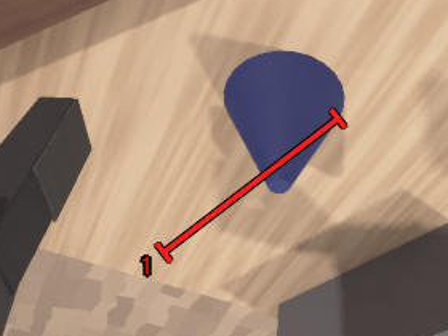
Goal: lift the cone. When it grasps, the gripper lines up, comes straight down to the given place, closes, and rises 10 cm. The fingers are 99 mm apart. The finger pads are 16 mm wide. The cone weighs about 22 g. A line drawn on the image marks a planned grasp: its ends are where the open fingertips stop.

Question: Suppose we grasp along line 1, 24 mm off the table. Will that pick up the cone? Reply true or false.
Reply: true
